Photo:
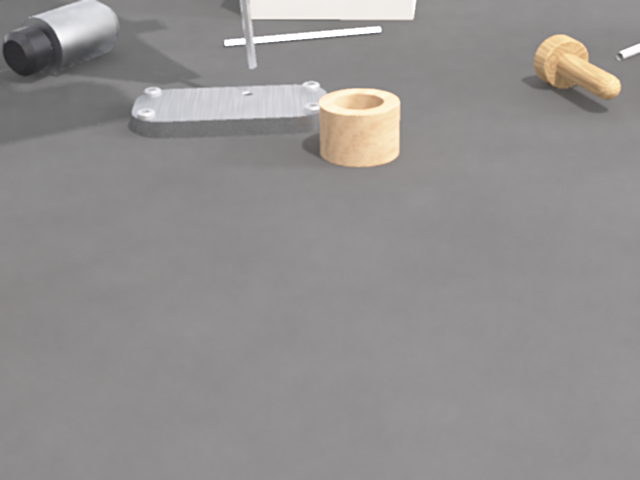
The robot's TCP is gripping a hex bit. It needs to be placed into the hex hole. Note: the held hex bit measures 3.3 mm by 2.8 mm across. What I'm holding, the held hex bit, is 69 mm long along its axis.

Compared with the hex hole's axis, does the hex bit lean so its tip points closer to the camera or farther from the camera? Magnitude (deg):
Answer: 2 degrees farther
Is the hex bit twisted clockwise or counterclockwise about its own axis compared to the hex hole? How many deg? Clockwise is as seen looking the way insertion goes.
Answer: Unclear from this view: somewhere between 15 degrees counterclockwise and 65 degrees counterclockwise. I'd look again from closer, or from another side.
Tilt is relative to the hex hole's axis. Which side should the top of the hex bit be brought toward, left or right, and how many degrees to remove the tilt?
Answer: Right, 3°
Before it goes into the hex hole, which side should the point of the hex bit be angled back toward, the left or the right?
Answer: It should be angled back toward the left.
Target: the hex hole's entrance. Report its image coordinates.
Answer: [248, 93]
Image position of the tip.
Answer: [252, 67]
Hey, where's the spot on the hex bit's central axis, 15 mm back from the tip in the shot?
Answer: [247, 26]
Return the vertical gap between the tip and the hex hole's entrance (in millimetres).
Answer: 9.6
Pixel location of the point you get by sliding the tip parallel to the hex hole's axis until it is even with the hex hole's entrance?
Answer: [253, 93]
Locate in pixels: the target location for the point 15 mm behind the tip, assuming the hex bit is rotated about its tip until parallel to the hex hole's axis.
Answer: [249, 25]
